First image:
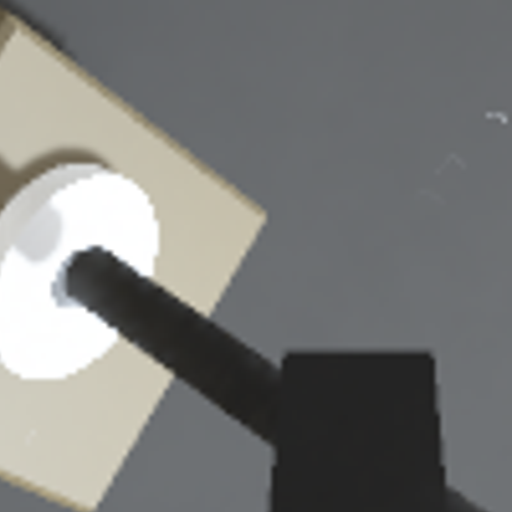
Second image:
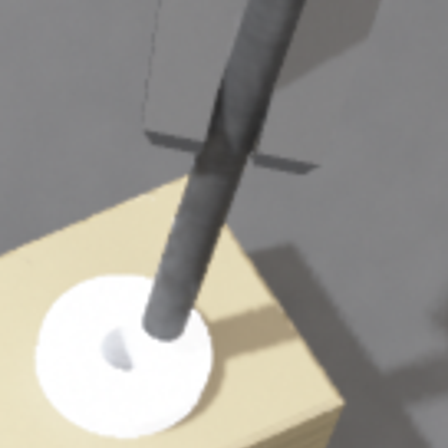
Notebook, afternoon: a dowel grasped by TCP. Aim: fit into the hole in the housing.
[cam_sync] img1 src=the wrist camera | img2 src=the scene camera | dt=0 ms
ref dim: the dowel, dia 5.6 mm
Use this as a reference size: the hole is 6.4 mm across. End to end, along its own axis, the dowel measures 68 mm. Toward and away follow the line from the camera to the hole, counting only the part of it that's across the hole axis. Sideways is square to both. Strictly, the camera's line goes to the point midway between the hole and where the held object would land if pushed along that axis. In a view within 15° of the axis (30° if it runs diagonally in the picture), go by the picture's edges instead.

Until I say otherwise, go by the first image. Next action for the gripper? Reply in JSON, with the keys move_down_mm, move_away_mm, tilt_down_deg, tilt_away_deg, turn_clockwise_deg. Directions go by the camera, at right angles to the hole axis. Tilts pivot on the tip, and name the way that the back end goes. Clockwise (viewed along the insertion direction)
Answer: {"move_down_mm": 0.9, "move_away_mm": 3.9, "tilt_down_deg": -4, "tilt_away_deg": 7, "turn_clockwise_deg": 0}

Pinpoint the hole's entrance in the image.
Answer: (77, 278)

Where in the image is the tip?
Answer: (89, 274)

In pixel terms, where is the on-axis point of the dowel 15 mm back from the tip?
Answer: (192, 347)

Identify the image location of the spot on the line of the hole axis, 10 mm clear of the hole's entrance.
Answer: (153, 322)

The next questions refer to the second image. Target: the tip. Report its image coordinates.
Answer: (162, 324)

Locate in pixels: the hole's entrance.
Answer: (125, 348)

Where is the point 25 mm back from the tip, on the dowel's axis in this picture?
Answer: (210, 188)

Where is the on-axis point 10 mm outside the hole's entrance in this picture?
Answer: (137, 305)

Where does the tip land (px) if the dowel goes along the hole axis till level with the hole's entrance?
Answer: (157, 341)

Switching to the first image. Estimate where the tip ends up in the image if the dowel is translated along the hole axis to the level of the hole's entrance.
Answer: (58, 256)

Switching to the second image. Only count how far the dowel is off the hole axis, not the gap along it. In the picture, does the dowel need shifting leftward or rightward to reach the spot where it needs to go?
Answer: It needs shifting leftward.

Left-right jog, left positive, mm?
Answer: 3 mm
